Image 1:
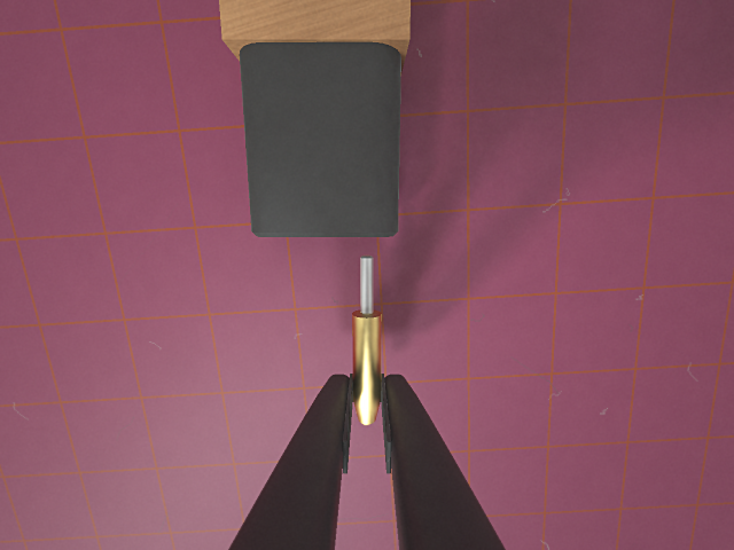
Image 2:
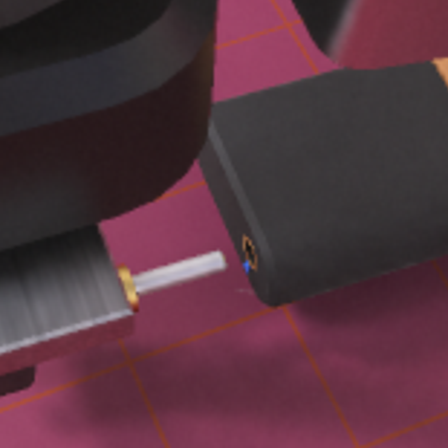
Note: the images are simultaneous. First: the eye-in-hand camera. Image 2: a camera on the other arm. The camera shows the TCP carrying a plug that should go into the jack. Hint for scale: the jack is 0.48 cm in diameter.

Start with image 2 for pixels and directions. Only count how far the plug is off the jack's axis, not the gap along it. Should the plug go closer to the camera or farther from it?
Farther
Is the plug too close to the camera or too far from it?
Too close
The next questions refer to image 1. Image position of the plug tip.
(366, 255)
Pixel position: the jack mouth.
(363, 236)
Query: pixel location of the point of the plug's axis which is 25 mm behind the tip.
(366, 334)
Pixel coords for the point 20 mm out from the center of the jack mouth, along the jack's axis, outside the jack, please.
(363, 300)
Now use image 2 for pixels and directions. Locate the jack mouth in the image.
(250, 252)
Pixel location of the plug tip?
(223, 259)
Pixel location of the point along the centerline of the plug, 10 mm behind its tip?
(172, 275)
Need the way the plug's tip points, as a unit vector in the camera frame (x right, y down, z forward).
[0.94, -0.26, 0.20]
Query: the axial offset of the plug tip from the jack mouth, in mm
5.7 mm
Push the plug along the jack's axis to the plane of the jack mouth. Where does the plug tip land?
(252, 251)
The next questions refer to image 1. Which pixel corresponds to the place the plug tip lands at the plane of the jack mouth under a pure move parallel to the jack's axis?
(366, 236)
